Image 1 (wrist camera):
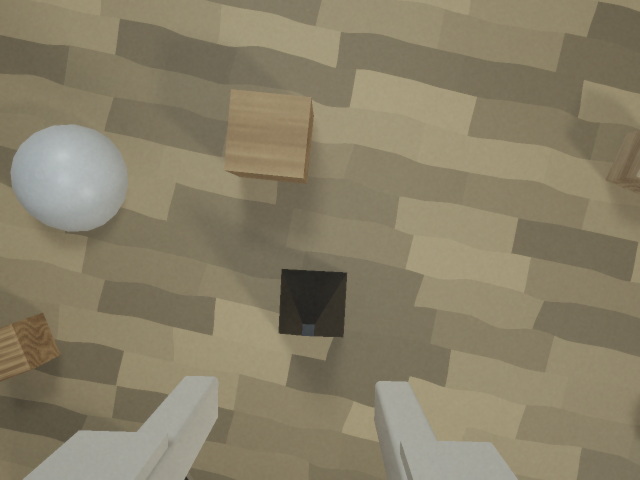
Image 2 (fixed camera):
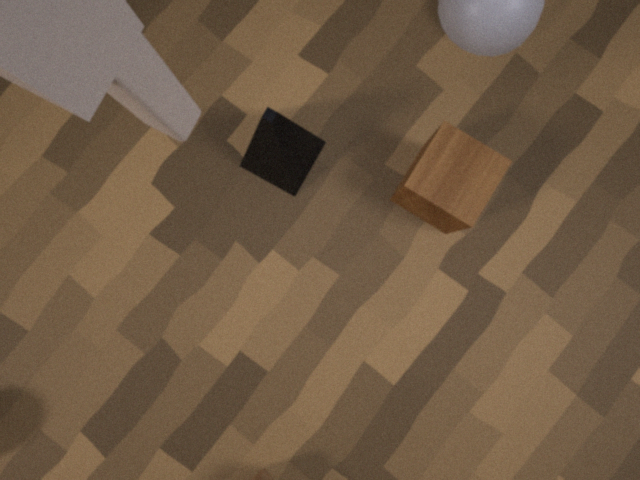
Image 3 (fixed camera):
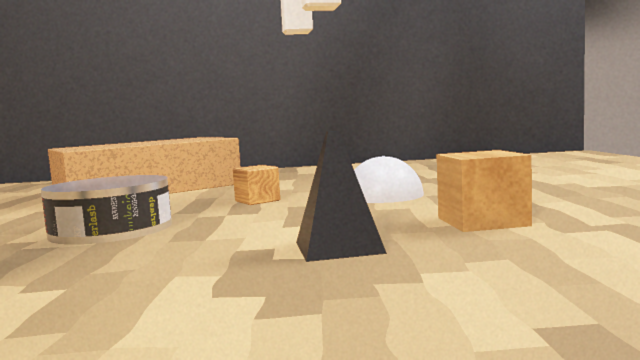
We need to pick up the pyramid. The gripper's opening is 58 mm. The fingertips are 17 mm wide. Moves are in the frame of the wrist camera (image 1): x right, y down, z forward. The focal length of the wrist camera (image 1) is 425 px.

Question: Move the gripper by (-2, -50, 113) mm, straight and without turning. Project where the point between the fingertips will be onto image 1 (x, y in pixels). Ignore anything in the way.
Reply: (303, 255)

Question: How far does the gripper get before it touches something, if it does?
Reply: All the way

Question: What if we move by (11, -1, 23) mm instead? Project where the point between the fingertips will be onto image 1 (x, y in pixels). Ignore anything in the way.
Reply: (325, 377)

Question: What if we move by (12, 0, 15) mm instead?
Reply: (328, 385)

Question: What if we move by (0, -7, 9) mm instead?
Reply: (297, 374)

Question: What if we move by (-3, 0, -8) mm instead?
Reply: (286, 408)
